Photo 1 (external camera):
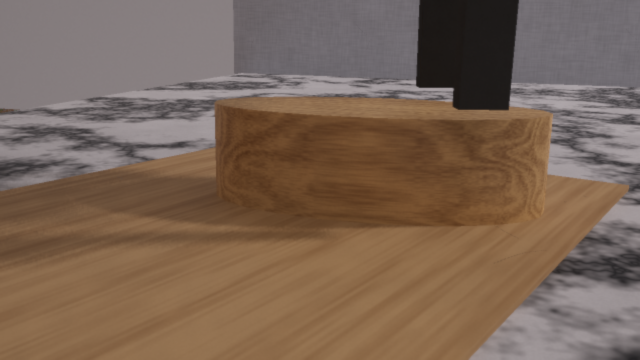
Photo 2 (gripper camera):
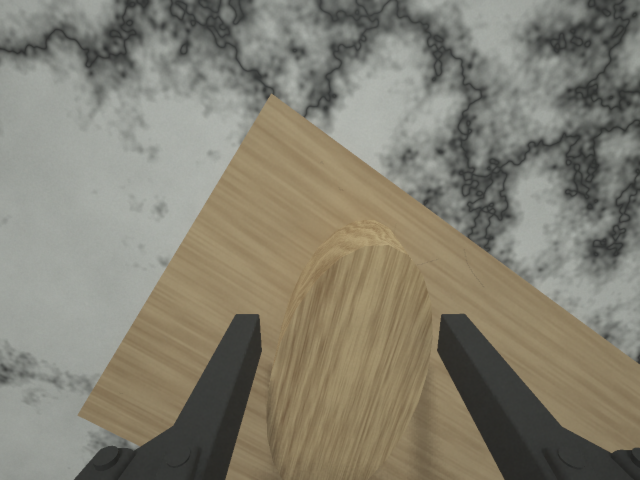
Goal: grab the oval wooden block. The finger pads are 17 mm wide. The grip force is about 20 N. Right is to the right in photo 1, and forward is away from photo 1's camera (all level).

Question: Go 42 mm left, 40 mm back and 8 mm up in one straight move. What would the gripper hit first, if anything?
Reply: Nothing
